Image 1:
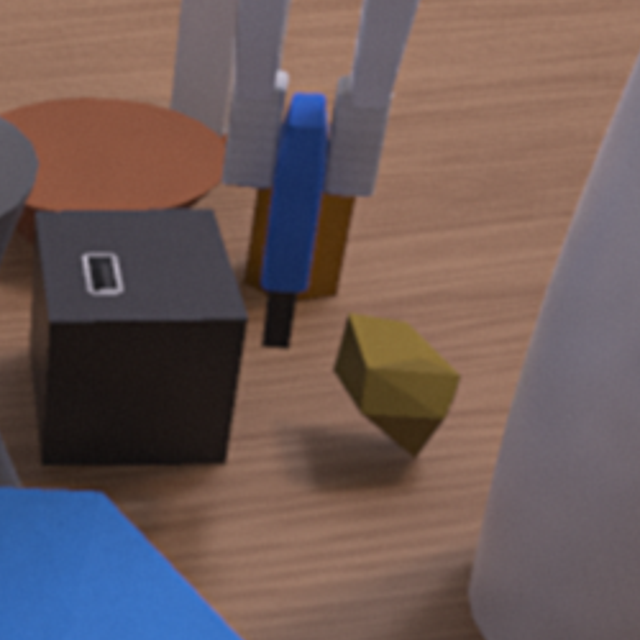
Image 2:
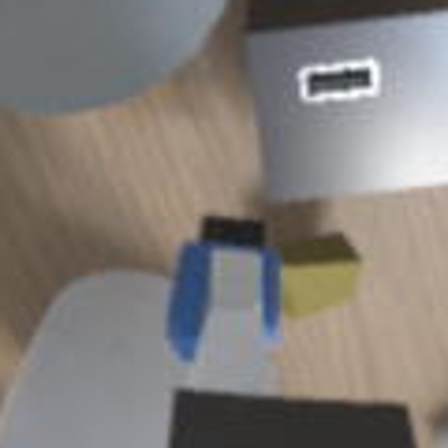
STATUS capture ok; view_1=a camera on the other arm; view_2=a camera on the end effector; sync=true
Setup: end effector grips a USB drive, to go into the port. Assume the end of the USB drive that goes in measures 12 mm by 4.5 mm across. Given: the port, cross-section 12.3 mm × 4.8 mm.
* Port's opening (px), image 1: (102, 273)
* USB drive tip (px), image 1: (277, 329)
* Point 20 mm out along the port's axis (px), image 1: (110, 169)
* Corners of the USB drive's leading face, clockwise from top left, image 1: (265, 309), (293, 311), (289, 350), (260, 347)
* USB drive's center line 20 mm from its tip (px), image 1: (292, 220)
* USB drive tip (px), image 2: (233, 227)
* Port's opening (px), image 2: (339, 81)
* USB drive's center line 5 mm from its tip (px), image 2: (231, 240)
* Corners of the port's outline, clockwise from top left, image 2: (303, 72), (372, 64), (374, 89), (306, 97)
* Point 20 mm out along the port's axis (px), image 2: (348, 128)
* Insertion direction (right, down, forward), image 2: [0.06, -0.32, 0.95]
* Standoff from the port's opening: 2 mm
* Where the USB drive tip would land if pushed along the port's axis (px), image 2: (233, 221)
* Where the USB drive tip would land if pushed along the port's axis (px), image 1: (275, 340)

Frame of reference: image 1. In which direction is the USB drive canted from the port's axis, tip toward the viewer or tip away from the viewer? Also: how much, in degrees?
0.4° away

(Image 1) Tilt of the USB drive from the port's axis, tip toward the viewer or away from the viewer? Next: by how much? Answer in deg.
0.4° away

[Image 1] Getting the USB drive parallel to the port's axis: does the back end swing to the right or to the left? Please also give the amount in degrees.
1.4° right

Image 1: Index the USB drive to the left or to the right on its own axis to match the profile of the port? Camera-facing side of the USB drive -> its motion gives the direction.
Right

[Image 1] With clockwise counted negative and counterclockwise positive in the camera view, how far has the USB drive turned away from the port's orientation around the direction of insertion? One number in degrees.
-13.8°

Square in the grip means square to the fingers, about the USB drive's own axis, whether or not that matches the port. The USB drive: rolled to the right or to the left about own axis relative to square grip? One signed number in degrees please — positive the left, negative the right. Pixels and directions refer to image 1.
0.0

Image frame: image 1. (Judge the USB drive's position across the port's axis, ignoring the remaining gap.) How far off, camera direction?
17 mm too close to the camera.

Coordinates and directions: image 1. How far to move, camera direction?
17 mm away from the camera.
